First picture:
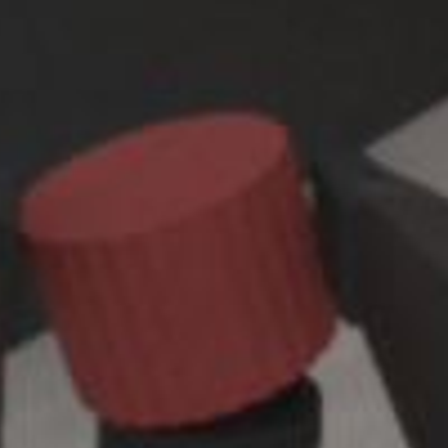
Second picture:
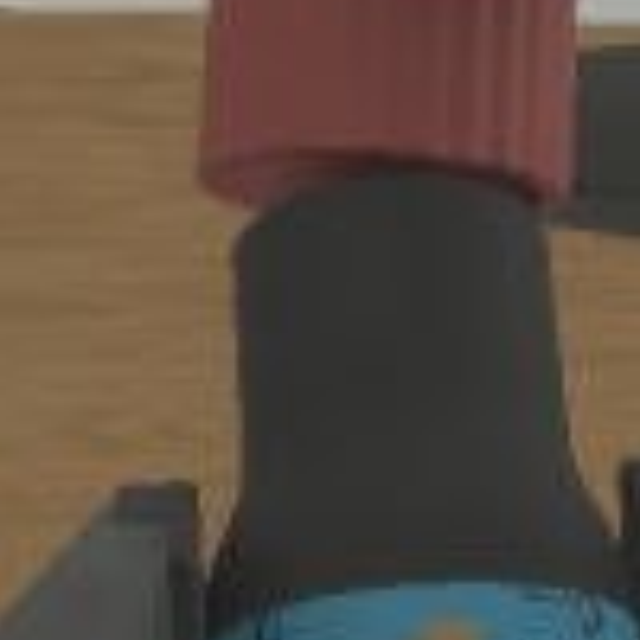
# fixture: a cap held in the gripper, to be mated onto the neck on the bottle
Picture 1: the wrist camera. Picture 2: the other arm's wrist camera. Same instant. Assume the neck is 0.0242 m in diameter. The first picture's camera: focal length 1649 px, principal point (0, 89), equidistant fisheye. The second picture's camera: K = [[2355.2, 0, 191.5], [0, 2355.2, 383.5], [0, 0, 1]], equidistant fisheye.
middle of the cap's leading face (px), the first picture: (206, 350)
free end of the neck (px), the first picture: (208, 390)
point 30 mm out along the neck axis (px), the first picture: (202, 114)
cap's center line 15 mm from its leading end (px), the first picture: (165, 225)
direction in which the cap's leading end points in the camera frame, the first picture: [0.32, 0.91, 0.27]
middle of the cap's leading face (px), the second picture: (382, 192)
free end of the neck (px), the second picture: (389, 244)
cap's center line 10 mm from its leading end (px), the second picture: (389, 67)
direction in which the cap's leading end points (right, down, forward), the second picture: [-0.07, 0.99, -0.13]
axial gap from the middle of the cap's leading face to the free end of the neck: 4 mm
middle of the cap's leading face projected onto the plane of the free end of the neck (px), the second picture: (386, 244)
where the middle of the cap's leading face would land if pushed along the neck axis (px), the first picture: (207, 390)

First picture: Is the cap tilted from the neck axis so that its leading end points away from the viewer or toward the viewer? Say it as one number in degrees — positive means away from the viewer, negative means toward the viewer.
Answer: 7

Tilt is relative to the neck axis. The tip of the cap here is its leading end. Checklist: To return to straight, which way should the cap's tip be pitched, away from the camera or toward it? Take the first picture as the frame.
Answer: The tip should be pitched 7° toward the camera.

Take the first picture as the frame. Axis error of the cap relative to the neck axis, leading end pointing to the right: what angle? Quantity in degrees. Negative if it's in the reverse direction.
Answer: 15

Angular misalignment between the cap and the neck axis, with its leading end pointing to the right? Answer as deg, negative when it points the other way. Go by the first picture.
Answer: 15

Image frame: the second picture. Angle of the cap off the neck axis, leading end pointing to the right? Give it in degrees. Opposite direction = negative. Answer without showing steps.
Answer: -8

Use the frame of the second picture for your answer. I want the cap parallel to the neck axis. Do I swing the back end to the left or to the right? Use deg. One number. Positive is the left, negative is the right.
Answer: 8

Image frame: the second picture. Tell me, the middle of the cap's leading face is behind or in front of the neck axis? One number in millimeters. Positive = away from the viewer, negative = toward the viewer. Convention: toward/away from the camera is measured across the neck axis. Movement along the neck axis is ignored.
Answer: 0
